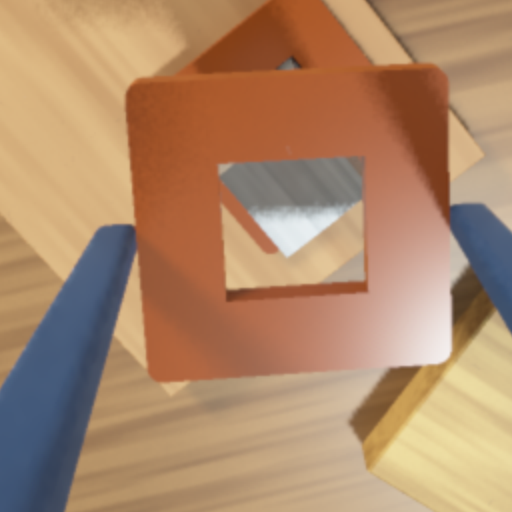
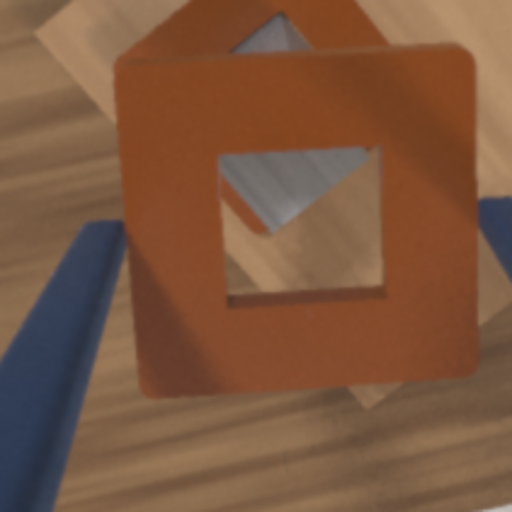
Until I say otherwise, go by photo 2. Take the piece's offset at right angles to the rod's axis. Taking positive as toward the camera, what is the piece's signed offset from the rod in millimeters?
-2 mm
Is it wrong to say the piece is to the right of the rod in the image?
No
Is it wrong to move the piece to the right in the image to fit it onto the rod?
Yes
